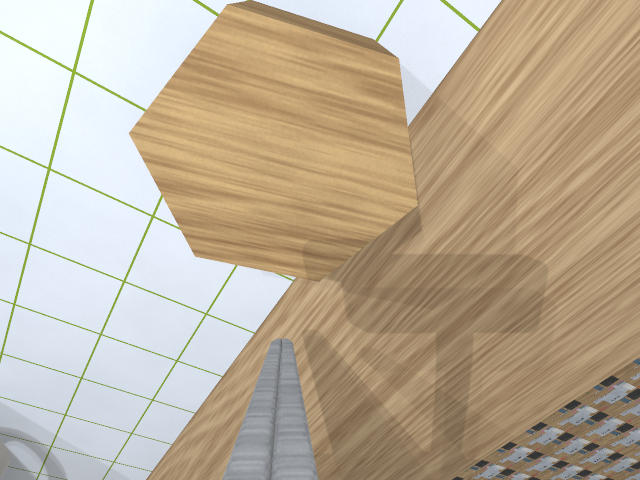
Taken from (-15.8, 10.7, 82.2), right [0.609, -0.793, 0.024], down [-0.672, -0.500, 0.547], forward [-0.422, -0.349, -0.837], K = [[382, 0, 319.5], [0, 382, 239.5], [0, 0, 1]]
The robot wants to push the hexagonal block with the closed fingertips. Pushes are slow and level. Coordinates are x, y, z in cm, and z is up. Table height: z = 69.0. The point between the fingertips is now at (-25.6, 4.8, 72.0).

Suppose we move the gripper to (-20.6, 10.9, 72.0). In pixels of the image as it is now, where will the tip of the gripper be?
(199, 151)

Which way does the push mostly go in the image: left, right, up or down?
up

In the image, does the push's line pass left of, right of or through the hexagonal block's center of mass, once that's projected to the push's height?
Left of it

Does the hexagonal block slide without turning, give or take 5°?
No.

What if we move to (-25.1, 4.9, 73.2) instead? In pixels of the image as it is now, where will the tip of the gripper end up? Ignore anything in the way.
(285, 359)

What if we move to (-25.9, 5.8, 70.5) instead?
(260, 308)

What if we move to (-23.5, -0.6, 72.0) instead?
(419, 367)
